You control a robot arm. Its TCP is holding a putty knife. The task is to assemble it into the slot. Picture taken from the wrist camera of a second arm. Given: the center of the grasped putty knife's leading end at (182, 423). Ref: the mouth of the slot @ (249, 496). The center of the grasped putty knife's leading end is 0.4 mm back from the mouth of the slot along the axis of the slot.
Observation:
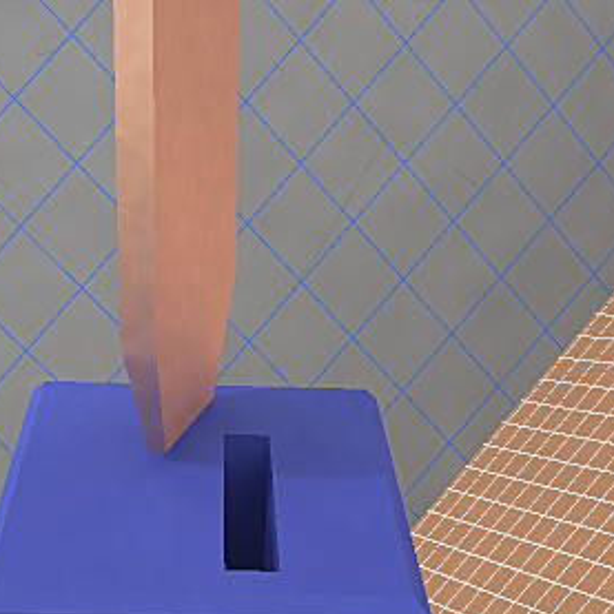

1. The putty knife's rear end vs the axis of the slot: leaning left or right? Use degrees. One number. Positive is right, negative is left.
-1
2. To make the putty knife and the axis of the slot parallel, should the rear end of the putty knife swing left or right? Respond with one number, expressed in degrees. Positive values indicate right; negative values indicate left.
1
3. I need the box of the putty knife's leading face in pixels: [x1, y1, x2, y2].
[148, 397, 212, 452]
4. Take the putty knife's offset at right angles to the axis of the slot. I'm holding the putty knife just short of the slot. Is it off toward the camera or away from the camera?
It's off away from the camera.
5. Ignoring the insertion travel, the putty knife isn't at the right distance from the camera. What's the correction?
Bring it closer to the camera.
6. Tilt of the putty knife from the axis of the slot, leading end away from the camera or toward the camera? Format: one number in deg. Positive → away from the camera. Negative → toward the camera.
-3
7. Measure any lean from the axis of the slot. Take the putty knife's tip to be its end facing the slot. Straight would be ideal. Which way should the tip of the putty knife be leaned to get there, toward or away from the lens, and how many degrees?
Away from the lens, 3°
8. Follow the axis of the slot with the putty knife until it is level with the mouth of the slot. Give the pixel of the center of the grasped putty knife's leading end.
(182, 429)
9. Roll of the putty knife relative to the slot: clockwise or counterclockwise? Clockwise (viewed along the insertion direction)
Clockwise
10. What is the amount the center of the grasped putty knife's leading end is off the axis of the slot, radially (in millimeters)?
12.3 mm
